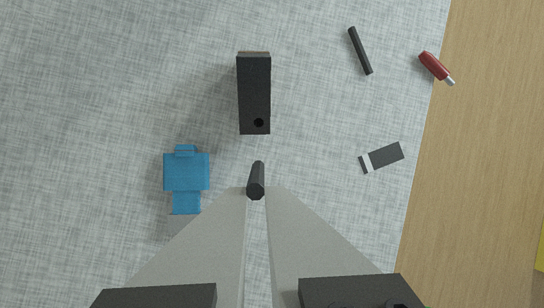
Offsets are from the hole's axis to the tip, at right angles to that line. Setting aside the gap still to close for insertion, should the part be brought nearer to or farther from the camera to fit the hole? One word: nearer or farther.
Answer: nearer
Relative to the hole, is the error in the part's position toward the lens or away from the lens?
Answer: Away from the lens
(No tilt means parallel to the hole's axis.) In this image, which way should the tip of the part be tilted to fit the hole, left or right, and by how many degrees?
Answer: Left, 2 degrees
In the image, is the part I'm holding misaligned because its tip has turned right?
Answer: Yes
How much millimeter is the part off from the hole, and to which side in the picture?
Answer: 1 mm to the left
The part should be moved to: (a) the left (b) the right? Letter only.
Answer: b
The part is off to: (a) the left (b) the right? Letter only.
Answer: a
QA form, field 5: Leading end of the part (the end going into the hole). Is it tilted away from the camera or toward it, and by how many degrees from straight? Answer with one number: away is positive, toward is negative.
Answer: 19°
